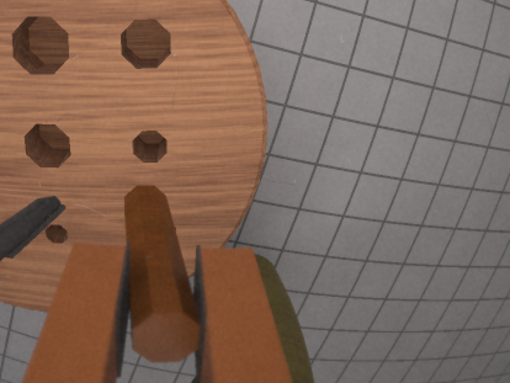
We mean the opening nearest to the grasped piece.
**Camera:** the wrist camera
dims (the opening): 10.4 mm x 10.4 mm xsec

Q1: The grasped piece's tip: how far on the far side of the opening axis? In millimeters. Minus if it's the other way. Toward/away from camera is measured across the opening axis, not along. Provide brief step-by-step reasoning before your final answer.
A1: Tip at [145, 203], opening at [149, 146]
Gap along the axis ≈ 31.3 mm
Pushed straight in, it lands at [150, 159]
Its miss has a component of 12.5 px away from the camera
Scale that way ≈ 3.0 px/mm
Offset = 12.5 / 3.0 = 4.2 mm
Answer: 4.2

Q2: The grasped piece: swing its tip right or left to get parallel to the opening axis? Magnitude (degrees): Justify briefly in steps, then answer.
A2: Tip at [145, 203]
50 mm back along its center line: [164, 326]
If it were straight, that would be at [129, 336]
The difference has a component of 33.5 px right
At about 6.53 px/mm, that's 33.5 / 6.53 = 5.1 mm
Its tail end leans asin(5.1 / 50) = 6° that way, so its tip points left
Answer: Right, 6°

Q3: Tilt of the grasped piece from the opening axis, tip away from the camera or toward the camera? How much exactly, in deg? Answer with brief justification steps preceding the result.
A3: If it were straight, the grasped piece would be seen about 27° from end-on
It's seen about 24° from end-on
Its tail end leans 27 - 24 = 3° toward the camera, so its tip points away from the camera
Answer: Away, 3°
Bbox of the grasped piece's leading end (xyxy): [124, 185, 166, 222]
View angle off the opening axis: 20°
